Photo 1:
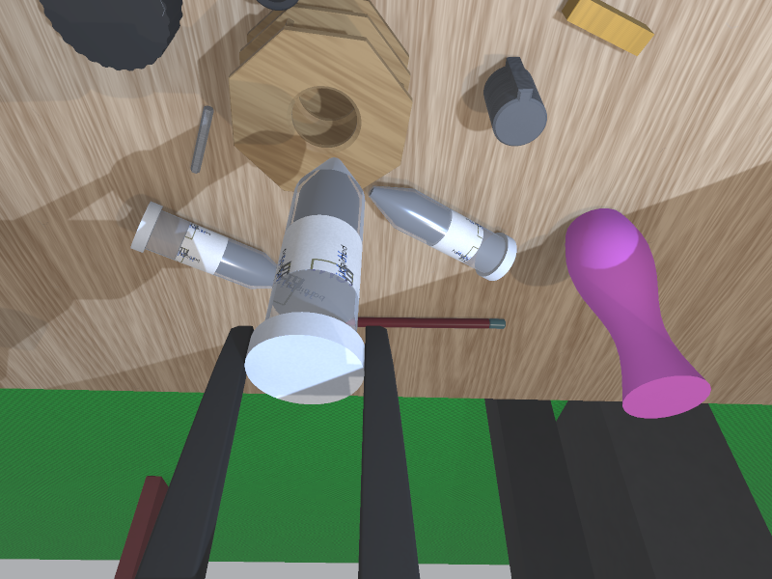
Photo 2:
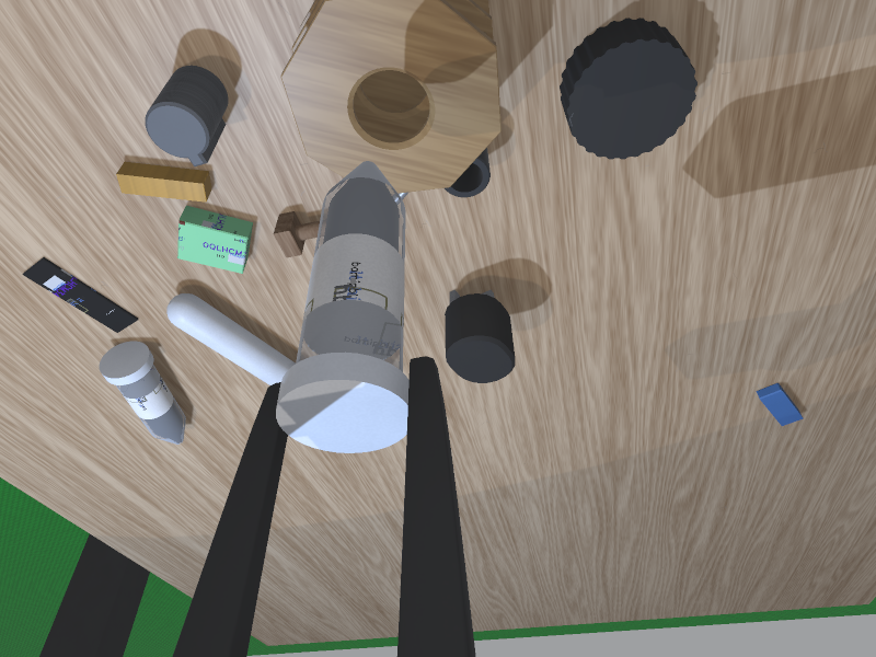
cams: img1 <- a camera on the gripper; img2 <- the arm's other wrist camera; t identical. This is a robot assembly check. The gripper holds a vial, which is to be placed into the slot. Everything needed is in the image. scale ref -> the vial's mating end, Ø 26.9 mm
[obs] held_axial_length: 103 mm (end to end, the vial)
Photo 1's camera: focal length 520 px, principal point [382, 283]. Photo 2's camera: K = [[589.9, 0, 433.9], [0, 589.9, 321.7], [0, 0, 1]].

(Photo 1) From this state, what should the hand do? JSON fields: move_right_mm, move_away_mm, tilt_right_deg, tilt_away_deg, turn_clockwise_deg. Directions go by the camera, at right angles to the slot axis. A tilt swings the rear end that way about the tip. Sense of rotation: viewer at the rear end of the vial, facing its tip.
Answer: {"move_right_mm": -6.7, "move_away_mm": 2.5, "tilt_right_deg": 1, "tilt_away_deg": 2, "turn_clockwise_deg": 0}
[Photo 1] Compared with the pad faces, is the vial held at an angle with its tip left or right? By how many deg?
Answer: right, 0.7°
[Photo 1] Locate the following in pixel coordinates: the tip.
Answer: [334, 164]
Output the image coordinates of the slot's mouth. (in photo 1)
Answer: [324, 121]
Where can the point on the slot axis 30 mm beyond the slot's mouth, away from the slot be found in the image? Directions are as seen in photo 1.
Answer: [318, 158]
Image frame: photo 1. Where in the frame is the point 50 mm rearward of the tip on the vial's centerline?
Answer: [323, 244]
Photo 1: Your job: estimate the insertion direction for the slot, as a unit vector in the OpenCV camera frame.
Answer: [0.00, -0.73, 0.68]
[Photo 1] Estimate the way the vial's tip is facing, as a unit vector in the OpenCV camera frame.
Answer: [0.01, -0.71, 0.70]
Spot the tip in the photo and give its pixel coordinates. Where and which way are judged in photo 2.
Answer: [368, 169]
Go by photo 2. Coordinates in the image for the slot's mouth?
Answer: [391, 110]
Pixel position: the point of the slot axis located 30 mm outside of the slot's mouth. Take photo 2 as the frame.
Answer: [387, 151]
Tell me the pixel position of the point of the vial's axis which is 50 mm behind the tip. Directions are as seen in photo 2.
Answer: [359, 266]
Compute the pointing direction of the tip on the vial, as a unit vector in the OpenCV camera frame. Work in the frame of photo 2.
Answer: [-0.02, -0.75, 0.66]
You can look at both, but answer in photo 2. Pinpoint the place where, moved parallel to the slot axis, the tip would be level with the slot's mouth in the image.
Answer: [375, 118]
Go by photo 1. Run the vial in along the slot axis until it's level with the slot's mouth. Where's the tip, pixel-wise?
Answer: [339, 119]
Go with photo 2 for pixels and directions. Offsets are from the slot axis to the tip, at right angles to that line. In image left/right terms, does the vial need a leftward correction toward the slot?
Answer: No
